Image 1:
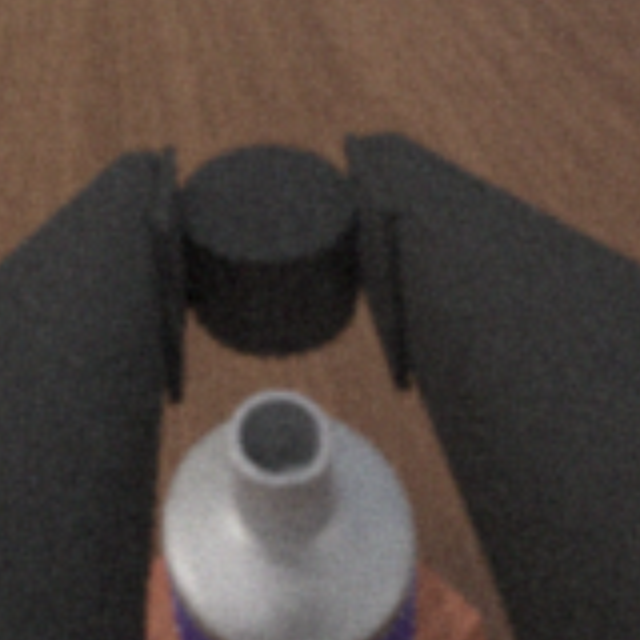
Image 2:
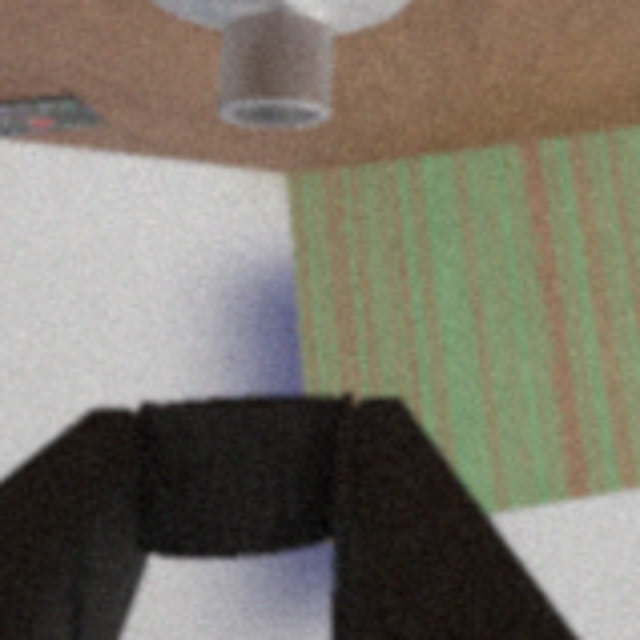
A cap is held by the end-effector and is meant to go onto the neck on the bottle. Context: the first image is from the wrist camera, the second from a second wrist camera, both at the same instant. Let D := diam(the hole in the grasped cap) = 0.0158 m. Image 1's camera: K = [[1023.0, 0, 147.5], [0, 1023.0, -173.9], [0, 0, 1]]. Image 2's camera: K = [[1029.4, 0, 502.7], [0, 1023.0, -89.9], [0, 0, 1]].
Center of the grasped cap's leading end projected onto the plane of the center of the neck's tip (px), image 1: x=287, y=483
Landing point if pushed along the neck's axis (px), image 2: x=266, y=102
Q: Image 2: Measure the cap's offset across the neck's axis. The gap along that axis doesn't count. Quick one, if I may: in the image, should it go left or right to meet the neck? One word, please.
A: right
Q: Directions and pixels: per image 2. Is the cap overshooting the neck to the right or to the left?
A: left
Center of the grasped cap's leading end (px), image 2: x=247, y=400
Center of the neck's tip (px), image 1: x=279, y=435
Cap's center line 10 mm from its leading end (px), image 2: x=241, y=506
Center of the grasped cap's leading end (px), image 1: x=272, y=290
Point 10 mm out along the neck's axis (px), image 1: x=275, y=381
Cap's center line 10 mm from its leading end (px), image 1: x=267, y=219
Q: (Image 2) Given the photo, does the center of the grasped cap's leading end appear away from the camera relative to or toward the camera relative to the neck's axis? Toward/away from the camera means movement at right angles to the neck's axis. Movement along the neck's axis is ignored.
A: Toward
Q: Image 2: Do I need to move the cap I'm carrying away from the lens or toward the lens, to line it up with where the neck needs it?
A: I need to move it away from the lens.
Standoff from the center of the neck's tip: 33 mm
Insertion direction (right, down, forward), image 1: [0.10, 0.93, 0.36]
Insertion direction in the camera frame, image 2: [-0.03, -0.91, 0.42]
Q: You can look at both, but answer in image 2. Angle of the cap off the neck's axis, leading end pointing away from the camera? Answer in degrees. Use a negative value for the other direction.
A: -3
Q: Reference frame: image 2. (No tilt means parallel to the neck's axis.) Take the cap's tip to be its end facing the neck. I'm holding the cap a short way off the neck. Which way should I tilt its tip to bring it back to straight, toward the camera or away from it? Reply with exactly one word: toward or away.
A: away
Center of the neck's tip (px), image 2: x=273, y=115
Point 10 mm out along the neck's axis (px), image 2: x=268, y=196
